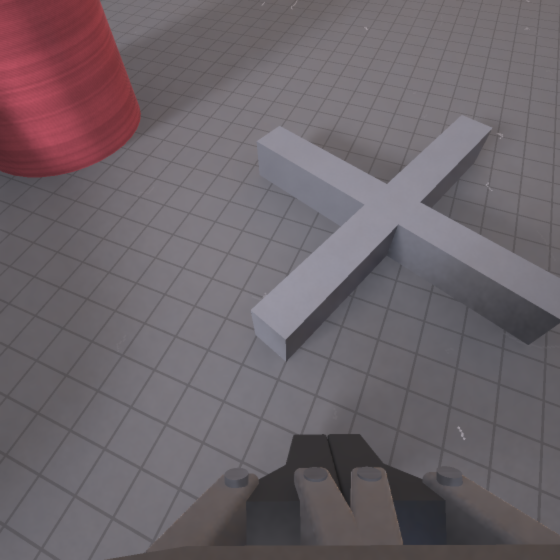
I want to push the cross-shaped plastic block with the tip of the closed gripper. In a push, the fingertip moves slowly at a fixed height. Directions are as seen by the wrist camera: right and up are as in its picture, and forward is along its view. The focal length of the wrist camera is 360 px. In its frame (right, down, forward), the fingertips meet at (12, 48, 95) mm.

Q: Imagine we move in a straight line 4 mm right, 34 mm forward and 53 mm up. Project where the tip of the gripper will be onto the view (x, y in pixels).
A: (326, 266)

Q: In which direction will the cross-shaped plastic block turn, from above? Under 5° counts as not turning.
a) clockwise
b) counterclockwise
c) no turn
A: a

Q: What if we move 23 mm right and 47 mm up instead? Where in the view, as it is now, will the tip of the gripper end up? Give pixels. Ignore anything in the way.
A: (416, 285)

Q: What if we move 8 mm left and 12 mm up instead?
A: (298, 420)
